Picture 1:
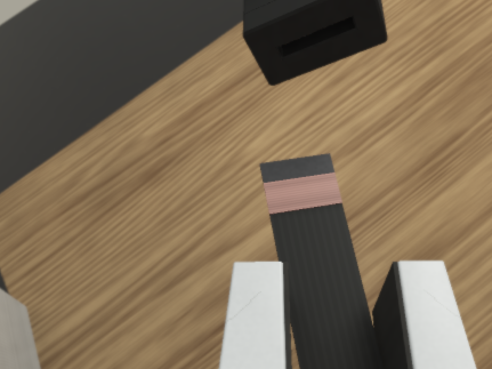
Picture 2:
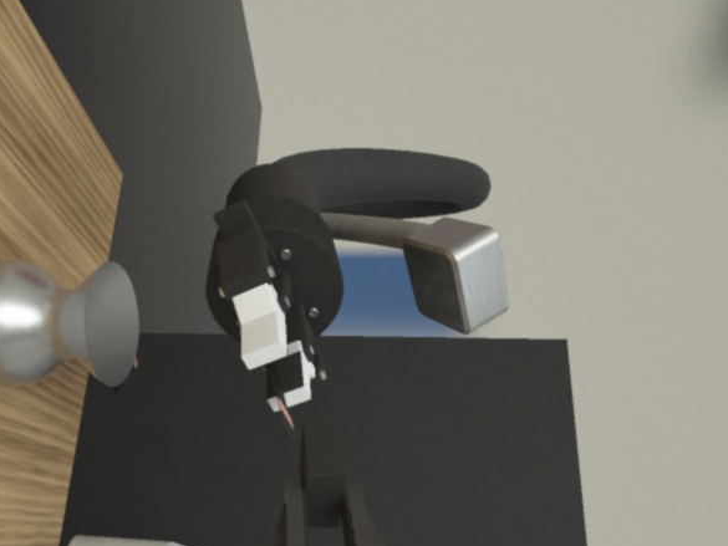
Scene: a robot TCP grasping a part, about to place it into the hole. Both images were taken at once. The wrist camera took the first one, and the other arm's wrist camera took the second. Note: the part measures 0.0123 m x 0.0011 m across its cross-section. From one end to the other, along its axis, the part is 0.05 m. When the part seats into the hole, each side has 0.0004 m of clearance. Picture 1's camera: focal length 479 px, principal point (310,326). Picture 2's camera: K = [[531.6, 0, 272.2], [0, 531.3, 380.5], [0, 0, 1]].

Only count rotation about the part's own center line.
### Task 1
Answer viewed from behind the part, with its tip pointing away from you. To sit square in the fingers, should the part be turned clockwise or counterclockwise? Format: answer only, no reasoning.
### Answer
clockwise
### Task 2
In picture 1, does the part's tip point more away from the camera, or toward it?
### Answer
away
